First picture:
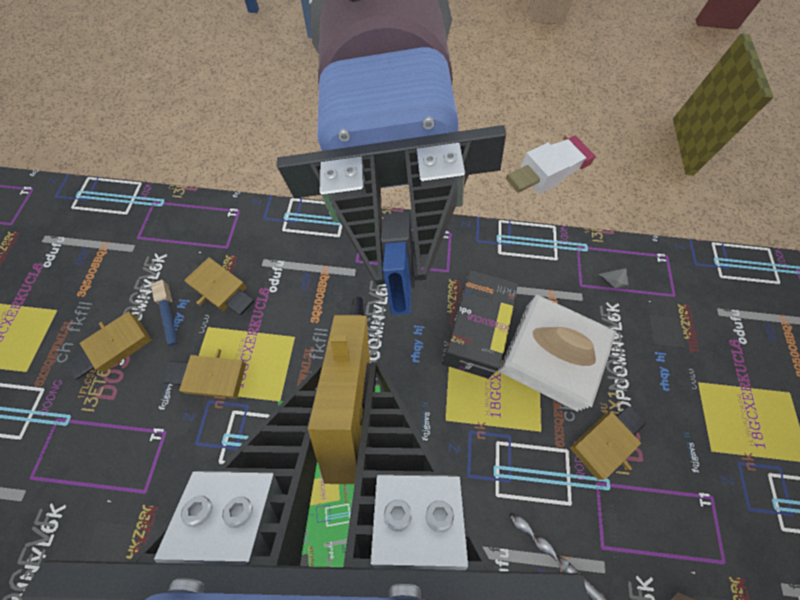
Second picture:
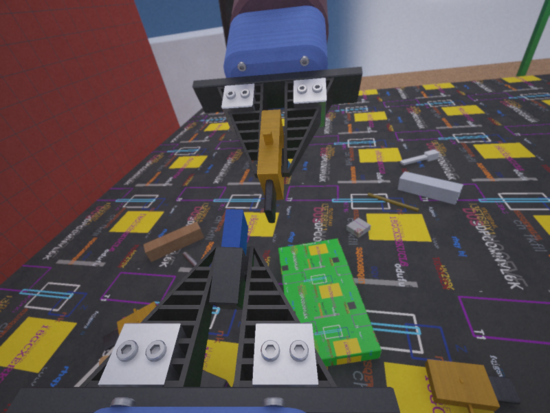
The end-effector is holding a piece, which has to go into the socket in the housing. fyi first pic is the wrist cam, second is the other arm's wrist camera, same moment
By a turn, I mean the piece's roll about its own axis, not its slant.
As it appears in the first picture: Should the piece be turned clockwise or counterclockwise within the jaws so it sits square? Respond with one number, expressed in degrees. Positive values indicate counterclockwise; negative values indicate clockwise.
0

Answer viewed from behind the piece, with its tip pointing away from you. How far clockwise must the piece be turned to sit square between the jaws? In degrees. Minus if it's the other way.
0

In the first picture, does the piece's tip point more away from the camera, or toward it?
away
